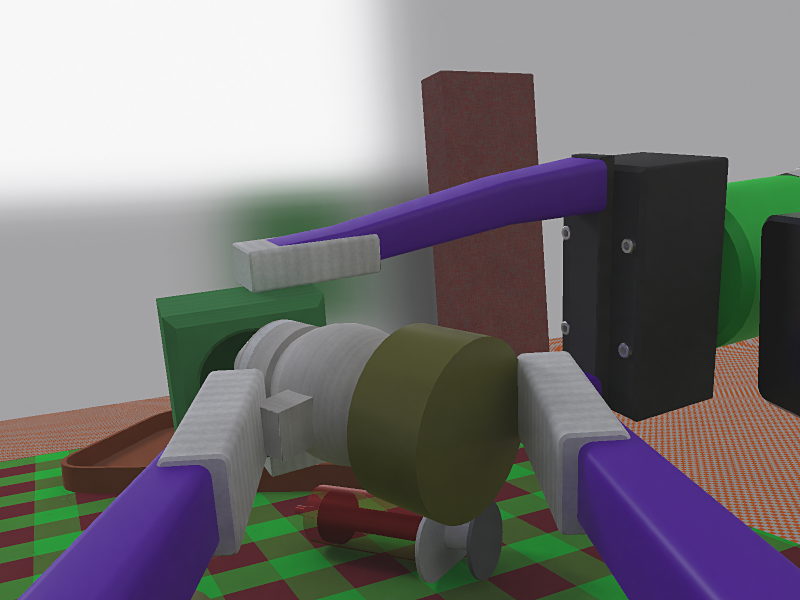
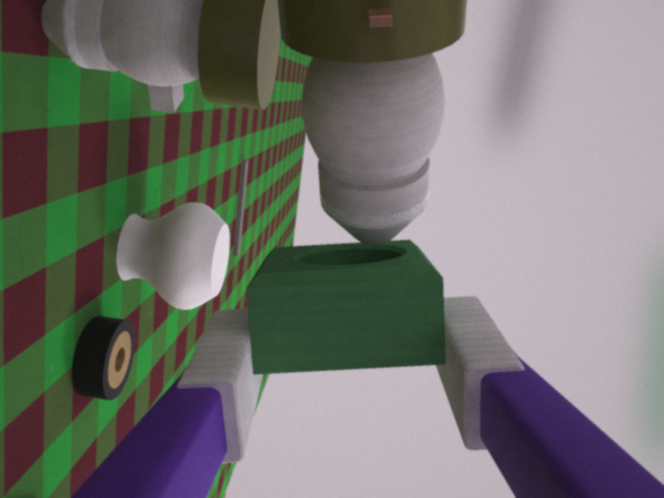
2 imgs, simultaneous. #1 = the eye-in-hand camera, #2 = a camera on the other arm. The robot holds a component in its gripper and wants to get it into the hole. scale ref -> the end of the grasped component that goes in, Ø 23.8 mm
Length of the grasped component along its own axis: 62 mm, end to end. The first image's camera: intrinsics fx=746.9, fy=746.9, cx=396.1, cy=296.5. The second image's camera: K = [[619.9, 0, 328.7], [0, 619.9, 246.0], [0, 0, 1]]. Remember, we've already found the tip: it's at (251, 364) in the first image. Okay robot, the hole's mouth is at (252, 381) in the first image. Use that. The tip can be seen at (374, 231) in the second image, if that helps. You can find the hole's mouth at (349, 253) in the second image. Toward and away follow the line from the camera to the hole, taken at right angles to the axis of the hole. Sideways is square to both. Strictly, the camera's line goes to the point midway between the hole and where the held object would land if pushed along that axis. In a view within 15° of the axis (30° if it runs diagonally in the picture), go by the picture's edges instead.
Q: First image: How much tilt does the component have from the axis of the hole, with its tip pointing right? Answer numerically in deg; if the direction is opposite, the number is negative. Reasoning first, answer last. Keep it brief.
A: Tip at (251, 364)
50 mm back along its center line: (422, 415)
If it were straight, that would be at (308, 456)
The difference has a component of 123.6 px right
At about 5.65 px/mm, that's 123.6 / 5.65 = 21.9 mm
Its rear end leans asin(21.9 / 50) = 26° that way, so its tip points left
=> -26
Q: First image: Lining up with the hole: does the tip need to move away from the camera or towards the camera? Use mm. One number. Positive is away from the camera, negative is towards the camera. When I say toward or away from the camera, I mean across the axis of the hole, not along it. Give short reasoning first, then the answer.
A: The first image: tip at (251, 364), hole at (252, 381)
The second image: tip at (374, 231), hole at (349, 253)
Let g be the gap along the axis, d the offset away from the first image's camera, and s the offset to the right in the first image
s ≈ 1.8 mm
In the first image it looks -3.4 mm out along the axis: 0.38 g + 0.92 d - 0.01 s = -3.4
In the second image it looks 4.9 mm out along the axis: 0.98 g - 0.07 d - 0.16 s = 4.9
Solving: g = 4.9 mm, d = -5.7 mm
=> 5.7
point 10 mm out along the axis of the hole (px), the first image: (261, 396)
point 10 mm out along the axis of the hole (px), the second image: (347, 210)
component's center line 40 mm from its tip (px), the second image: (372, 63)
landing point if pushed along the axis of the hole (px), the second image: (375, 251)
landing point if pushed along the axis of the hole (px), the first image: (247, 358)
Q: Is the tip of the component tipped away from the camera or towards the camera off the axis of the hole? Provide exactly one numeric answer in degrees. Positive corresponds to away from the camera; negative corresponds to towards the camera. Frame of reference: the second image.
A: 28
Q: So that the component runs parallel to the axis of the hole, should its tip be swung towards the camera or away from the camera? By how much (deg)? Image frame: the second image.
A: towards, 28°
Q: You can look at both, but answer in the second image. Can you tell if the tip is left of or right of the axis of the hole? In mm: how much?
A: right, 5.9 mm
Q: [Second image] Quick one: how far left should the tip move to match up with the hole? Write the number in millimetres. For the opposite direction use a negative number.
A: 5.9
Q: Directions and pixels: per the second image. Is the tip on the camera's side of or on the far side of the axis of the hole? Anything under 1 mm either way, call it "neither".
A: neither
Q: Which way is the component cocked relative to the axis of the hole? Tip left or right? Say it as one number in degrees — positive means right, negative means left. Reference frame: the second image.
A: -1
